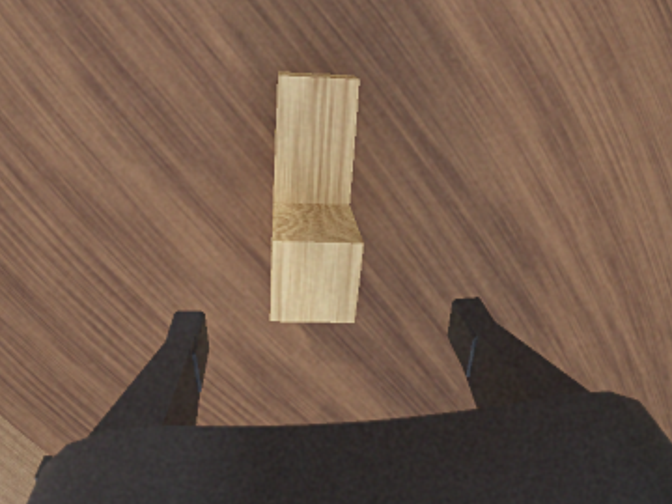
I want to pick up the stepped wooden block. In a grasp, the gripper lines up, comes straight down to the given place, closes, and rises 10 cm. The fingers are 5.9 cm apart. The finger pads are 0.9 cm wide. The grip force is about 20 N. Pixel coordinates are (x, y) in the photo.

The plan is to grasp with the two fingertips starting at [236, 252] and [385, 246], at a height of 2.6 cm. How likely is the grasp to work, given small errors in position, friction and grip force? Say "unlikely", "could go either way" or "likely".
likely
